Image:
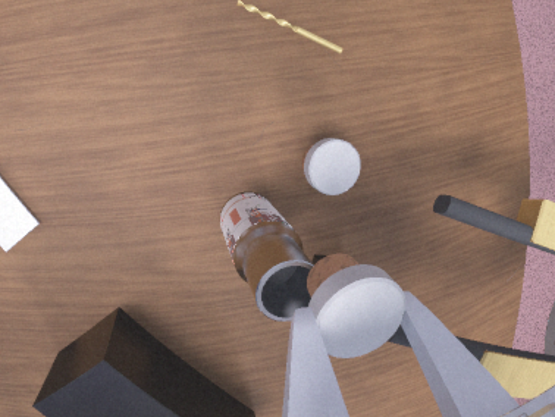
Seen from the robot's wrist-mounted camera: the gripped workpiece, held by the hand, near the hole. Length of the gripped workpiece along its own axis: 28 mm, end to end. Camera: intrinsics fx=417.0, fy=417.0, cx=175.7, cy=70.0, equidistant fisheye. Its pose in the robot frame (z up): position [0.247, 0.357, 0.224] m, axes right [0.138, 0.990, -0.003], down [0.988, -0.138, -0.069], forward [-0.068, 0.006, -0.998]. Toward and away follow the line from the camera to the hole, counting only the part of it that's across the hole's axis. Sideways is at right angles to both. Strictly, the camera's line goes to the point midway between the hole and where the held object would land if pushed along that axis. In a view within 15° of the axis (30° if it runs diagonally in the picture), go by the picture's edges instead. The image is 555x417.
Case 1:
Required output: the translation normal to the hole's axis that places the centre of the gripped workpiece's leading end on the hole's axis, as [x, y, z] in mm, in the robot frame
[2.6, -14.9, 0.0]
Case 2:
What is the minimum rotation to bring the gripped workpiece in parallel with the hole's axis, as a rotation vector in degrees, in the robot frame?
[-2, -4, 0]
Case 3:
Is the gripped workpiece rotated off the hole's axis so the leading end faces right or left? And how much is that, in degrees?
right, 4 degrees
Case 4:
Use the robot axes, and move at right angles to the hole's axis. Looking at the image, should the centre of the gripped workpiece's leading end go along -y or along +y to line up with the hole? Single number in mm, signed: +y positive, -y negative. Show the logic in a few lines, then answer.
Move right ≈ -14.5 mm, along [-0.46, 0.89, 0.00]
Move to the far side ≈ -4.6 mm, along [0.89, 0.46, 0.00]
y: -14.5 × 0.89 + -4.6 × 0.46 = -15.0 mm
Answer: -15.0
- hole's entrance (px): [290, 292]
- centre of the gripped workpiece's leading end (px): [333, 278]
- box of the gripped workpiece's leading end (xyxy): [306, 253, 359, 301]
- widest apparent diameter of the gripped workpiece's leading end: 56 px
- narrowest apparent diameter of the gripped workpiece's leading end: 43 px
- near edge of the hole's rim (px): [275, 272]
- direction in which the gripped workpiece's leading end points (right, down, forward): [0.04, 0.00, 1.00]
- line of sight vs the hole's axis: 31 degrees
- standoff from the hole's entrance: 1.8 mm
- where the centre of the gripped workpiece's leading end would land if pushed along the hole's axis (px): [331, 276]
